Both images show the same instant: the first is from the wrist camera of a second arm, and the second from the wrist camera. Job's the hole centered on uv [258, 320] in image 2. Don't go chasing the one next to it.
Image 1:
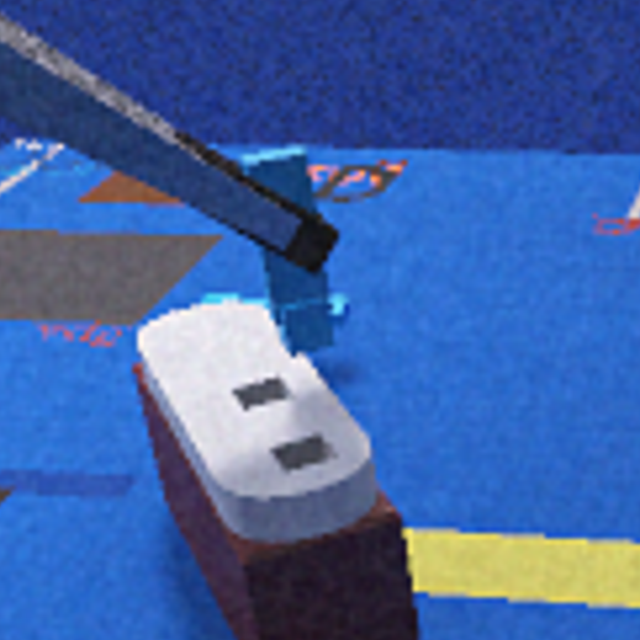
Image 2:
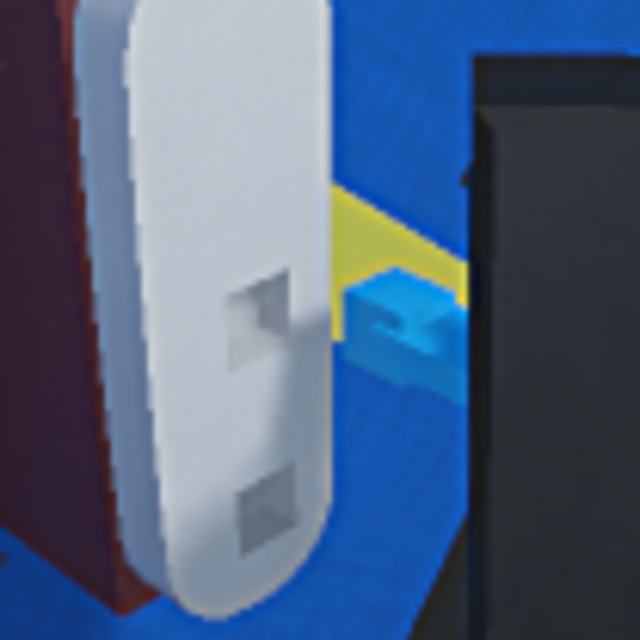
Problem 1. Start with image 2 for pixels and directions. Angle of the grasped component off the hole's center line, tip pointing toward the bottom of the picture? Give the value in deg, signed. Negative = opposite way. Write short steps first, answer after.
Tip at [367, 310]
10 mm back along its center line: [444, 346]
If it were straight, that would be at [444, 346]
The difference has a component of 0.0 px toward the bottom of the picture
At about 10.86 px/mm, that's 0.0 / 10.86 = 0.0 mm
Its tail end leans asin(0.0 / 10) = 0° that way
Final answer: 0

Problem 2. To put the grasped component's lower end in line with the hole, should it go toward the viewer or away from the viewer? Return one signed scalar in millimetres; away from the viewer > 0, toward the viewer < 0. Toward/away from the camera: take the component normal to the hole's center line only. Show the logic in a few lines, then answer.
Image 2: tip at [367, 310], hole at [258, 320]
Image 1: tip at [306, 343], hole at [262, 392]
Let g be the gap along the axis, d the offset away from image 2's camera, and s the offset downward in image 2
s ≈ -5.3 mm
In image 2 it looks 9.0 mm out along the axis: 0.75 g + 0.66 d + 0.02 s = 9.0
In image 1 it looks 6.5 mm out along the axis: 0.89 g - 0.2 d - 0.4 s = 6.5
Solving: g = 6.4 mm, d = 6.5 mm
Final answer: -6.5
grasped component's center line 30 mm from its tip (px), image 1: [274, 160]
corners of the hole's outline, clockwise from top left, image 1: [230, 389], [280, 376], [295, 396], [244, 410]
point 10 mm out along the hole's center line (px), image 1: [251, 335]
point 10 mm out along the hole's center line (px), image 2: [332, 357]
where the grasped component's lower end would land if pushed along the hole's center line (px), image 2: [321, 289]
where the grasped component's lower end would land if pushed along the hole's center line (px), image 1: [312, 379]
